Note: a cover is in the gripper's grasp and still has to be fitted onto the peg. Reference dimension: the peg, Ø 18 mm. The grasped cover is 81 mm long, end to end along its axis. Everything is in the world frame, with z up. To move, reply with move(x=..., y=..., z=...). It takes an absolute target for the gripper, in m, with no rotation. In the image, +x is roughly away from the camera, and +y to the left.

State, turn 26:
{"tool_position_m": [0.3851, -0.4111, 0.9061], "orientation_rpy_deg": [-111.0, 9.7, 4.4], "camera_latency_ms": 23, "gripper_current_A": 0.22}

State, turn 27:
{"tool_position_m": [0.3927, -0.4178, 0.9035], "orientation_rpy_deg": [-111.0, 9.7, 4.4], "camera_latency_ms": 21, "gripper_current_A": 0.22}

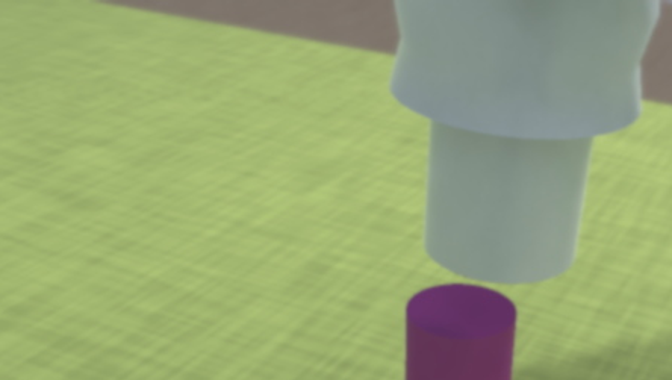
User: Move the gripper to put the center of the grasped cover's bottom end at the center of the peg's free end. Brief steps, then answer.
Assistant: Now at [0.3927, -0.4178, 0.9035]
Move by [0.0018, 0.0053, -0.0122]
x: 0.3927 + 0.0018 = 0.3945
y: -0.4178 + 0.0053 = -0.4125
z: 0.9035 - 0.0122 = 0.8913
Final answer: move(x=0.3945, y=-0.4125, z=0.8913)

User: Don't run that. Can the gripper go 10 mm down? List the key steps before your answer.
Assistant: Now at [0.3927, -0.4178, 0.9035]
Move by [0.0000, 0.0000, -0.0100]
x: 0.3927 + 0.0000 = 0.3927
y: -0.4178 + 0.0000 = -0.4178
z: 0.9035 - 0.0100 = 0.8935
Final answer: move(x=0.3927, y=-0.4178, z=0.8935)
